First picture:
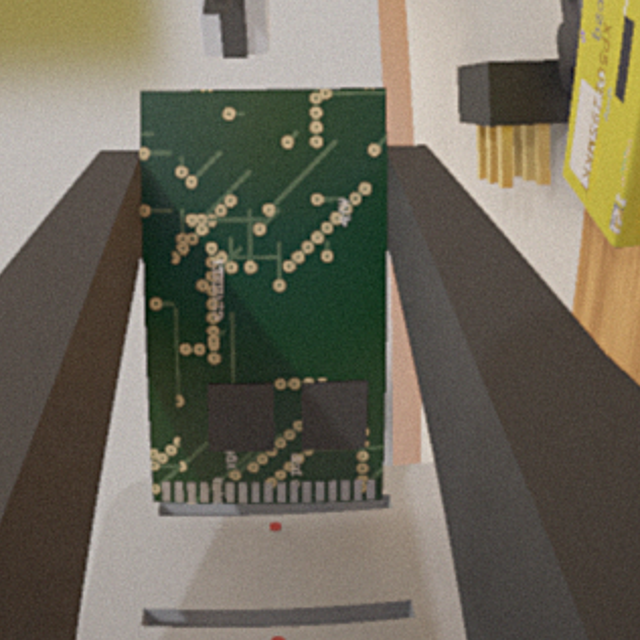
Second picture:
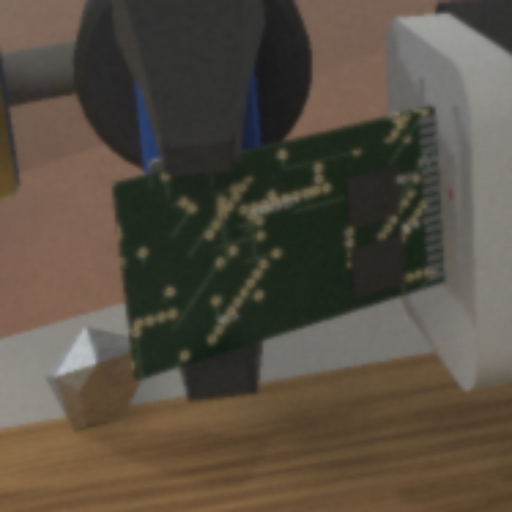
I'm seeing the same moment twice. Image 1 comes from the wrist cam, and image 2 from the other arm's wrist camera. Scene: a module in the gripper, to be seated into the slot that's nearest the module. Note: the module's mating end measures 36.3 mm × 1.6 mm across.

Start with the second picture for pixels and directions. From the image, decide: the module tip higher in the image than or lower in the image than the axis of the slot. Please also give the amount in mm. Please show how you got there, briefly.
Tip at (438, 194), slot at (458, 201)
Gap along the axis ≈ 3.5 mm
Pushed straight in, it lands at (455, 192)
Its miss has a component of 8.8 px up in the image
Scale that way ≈ 5.14 px/mm
Offset = 8.8 / 5.14 = 1.7 mm
Answer: Higher, 1.7 mm
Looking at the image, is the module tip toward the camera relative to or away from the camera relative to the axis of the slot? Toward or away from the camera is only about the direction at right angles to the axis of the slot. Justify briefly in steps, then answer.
The second picture: tip at (438, 194), slot at (458, 201)
The first picture: tip at (267, 502), slot at (274, 507)
Let g be the gap along the axis, d the offset away from the second picture's camera, and s the offset downward in the second picture
s ≈ -1.7 mm
In the second picture it looks 3.8 mm out along the axis: 0.96 g + 0.28 d = 3.8
In the first picture it looks 0.9 mm out along the axis: 0.7 g - 0.67 d + 0.24 s = 0.9
Solving: g = 3.5 mm, d = 1.7 mm
Answer: Away
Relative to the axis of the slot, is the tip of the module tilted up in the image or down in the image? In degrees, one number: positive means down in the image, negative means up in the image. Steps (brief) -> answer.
Tip at (438, 194)
50 mm back along its center line: (205, 260)
If it were straight, that would be at (180, 228)
The difference has a component of 34.4 px down in the image
At about 5.55 px/mm, that's 34.4 / 5.55 = 6.2 mm
Its tail end leans asin(6.2 / 50) = 7° that way, so its tip points up in the image
Answer: -7
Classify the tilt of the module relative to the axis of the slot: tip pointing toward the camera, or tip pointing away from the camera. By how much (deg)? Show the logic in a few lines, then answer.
If it were straight, the module would be seen about 74° from end-on
It's seen about 59° from end-on
Its tail end leans 74 - 59 = 15° toward the camera, so its tip points away from the camera
Answer: Away, 15 deg
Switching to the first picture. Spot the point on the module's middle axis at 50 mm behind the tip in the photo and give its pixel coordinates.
(264, 193)
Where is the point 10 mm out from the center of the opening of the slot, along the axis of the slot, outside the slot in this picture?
(273, 464)
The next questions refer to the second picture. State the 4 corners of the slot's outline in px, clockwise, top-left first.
(453, 104), (459, 109), (464, 295), (458, 289)
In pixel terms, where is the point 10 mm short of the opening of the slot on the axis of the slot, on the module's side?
(409, 207)
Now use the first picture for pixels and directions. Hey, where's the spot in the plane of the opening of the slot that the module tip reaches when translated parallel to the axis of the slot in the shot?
(268, 516)
